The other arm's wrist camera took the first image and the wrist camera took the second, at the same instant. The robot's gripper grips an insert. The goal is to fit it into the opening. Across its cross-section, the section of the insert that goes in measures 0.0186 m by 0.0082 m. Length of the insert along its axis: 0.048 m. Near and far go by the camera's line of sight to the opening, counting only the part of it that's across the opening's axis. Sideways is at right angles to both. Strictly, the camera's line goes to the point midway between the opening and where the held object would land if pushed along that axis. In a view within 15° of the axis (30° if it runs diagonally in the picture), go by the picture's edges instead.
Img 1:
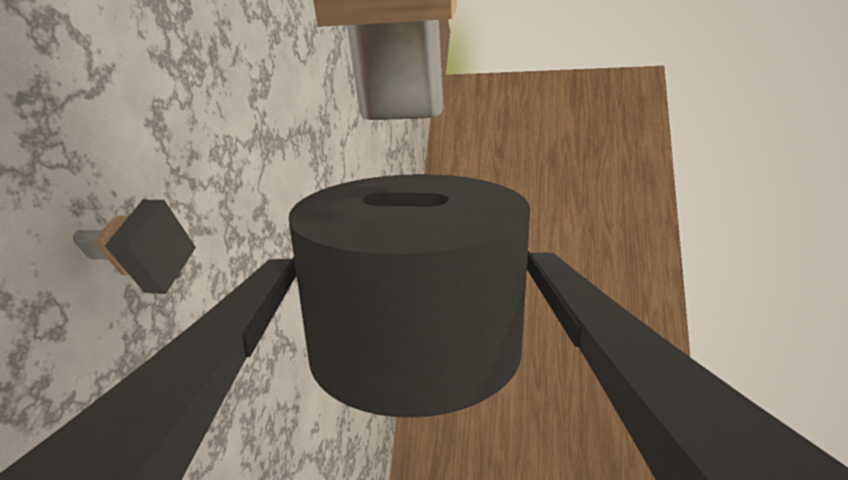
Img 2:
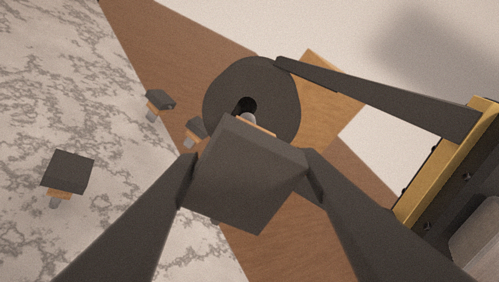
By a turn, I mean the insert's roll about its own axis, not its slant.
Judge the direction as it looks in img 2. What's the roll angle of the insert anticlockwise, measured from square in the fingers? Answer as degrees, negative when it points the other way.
-31
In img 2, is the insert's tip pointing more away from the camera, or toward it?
away
